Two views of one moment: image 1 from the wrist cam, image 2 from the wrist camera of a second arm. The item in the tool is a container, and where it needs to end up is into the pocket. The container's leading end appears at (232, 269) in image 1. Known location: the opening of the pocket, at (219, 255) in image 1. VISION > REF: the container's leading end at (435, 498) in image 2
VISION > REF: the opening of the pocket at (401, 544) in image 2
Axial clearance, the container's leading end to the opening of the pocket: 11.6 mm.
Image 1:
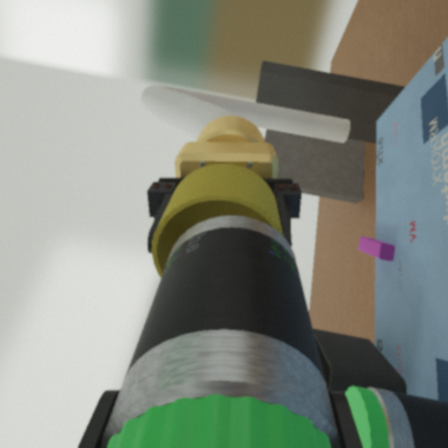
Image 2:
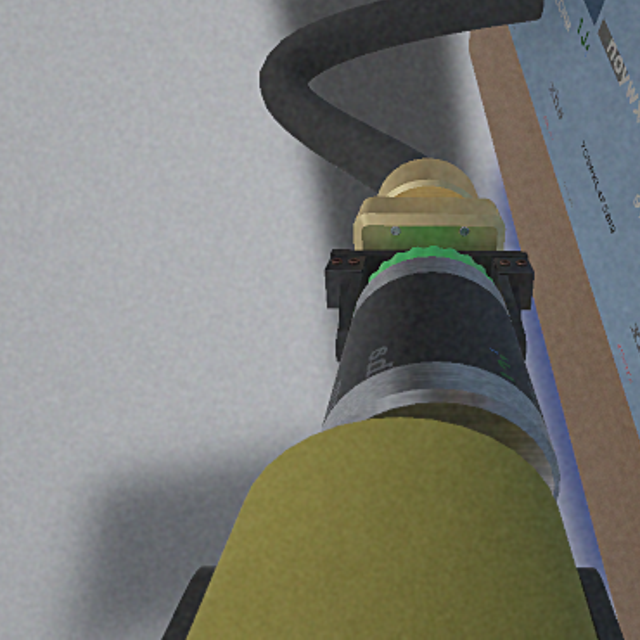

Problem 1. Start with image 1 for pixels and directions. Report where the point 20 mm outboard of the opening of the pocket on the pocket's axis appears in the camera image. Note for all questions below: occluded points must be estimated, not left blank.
(216, 282)
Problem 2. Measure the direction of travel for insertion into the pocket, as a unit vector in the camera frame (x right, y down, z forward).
[-0.02, -0.35, 0.94]
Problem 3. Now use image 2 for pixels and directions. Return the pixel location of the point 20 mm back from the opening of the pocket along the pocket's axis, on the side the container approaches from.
(405, 467)
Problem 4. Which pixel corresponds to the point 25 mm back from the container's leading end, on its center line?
(433, 421)
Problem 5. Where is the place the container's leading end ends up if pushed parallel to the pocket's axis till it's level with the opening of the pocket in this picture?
(435, 546)
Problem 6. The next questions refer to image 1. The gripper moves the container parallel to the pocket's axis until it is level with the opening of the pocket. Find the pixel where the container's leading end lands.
(233, 254)
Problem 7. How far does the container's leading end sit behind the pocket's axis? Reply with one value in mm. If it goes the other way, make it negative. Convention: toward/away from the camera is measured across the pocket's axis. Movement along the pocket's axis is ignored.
-1
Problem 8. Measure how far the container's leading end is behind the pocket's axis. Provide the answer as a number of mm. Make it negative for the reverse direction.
-1
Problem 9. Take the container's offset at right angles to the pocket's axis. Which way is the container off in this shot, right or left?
It's off to the right.
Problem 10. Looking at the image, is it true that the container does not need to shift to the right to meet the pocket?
Yes
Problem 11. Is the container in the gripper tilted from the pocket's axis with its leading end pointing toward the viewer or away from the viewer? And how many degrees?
0.2 degrees toward
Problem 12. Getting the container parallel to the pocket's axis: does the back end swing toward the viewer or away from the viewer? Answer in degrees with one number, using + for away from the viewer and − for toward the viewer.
-0.2
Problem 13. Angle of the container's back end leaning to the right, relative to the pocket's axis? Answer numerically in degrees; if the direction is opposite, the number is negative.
-0.5
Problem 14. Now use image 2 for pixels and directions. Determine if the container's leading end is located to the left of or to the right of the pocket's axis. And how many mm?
7 mm right
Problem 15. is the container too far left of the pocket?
no
